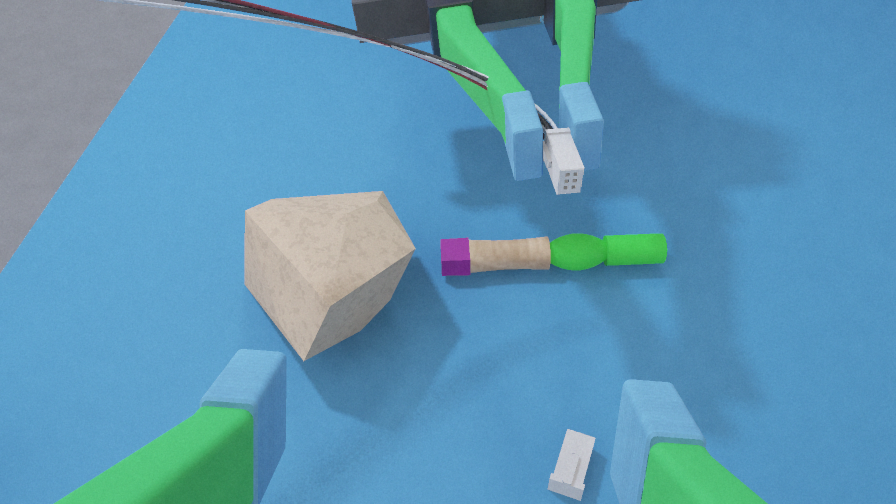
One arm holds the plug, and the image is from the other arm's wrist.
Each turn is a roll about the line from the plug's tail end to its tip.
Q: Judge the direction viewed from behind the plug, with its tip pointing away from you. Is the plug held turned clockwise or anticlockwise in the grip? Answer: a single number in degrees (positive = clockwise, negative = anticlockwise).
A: -6
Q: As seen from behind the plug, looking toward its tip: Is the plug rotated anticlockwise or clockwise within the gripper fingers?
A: anticlockwise
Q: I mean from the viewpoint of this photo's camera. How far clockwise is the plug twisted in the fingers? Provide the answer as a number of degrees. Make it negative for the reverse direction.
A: 6
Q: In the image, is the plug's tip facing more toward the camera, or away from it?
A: toward
